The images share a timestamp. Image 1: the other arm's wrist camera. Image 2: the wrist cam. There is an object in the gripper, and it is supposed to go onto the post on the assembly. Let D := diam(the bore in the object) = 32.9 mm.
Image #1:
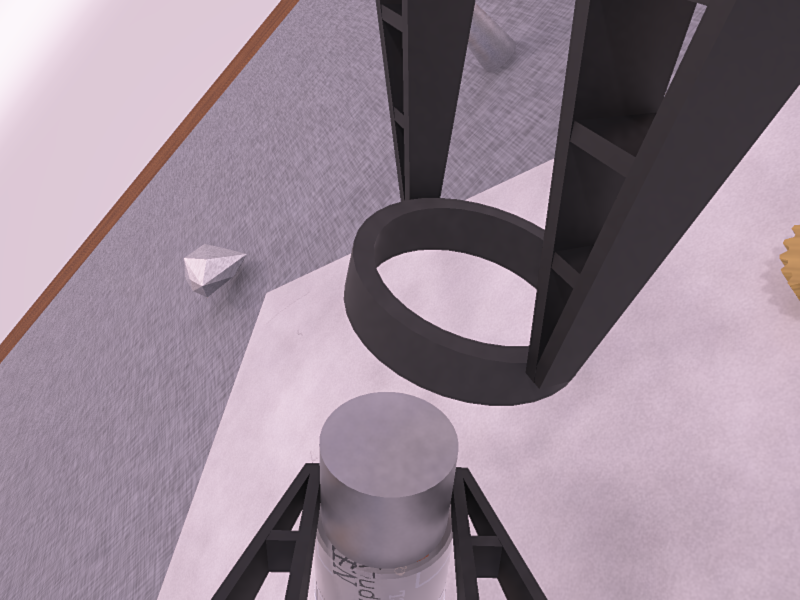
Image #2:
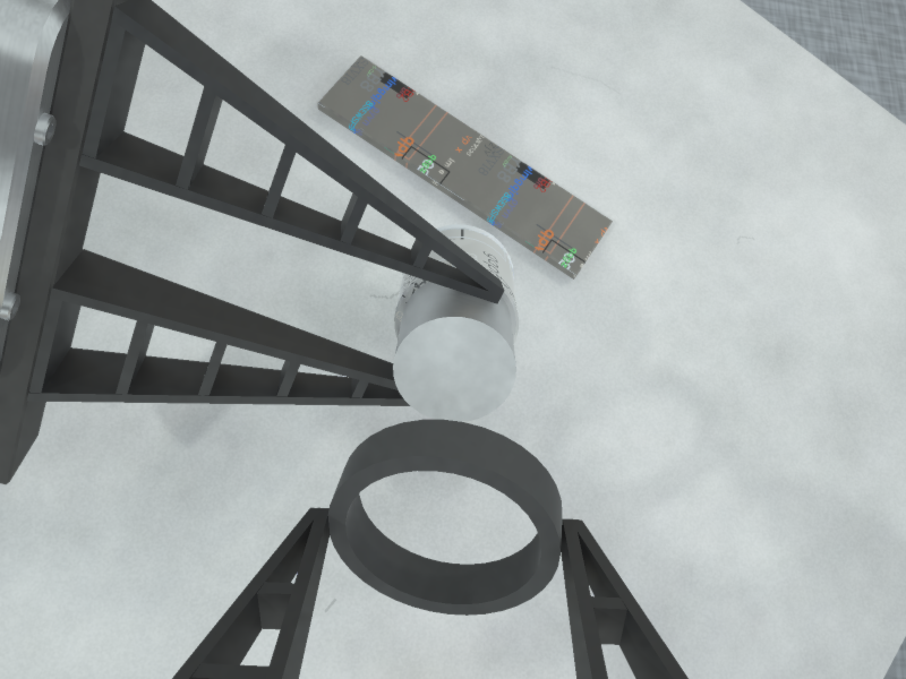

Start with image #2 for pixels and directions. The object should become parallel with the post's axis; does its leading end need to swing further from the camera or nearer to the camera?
further
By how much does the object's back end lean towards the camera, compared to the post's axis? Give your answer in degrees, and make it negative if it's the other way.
-7
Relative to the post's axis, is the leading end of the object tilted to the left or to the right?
right
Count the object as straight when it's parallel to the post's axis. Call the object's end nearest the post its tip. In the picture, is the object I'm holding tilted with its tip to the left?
No
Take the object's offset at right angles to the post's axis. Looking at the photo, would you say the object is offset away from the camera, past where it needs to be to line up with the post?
Yes
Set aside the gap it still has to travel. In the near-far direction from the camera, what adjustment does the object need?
Move it nearer the camera.
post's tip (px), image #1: (389, 440)
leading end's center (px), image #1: (464, 312)
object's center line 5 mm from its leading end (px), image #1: (473, 288)
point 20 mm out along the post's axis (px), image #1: (394, 352)
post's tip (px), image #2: (454, 371)
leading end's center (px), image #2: (450, 502)
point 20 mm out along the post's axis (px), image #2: (452, 430)
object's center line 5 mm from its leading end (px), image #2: (445, 524)
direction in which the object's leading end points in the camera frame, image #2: [0.16, -0.57, 0.81]
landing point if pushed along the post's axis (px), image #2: (453, 420)
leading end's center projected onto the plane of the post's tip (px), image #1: (449, 423)
